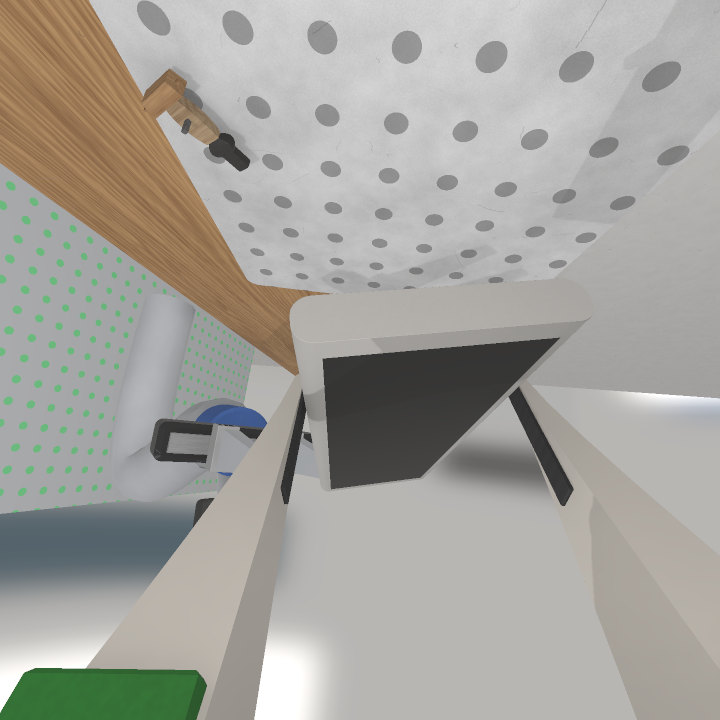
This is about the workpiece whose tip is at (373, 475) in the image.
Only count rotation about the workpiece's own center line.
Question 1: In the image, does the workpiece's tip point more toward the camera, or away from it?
away

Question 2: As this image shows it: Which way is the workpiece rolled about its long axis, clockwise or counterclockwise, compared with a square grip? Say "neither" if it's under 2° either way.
counterclockwise

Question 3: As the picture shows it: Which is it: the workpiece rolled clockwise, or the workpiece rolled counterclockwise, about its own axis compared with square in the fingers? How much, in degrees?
counterclockwise, 8°

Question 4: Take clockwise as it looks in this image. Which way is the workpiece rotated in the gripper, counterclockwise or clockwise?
counterclockwise
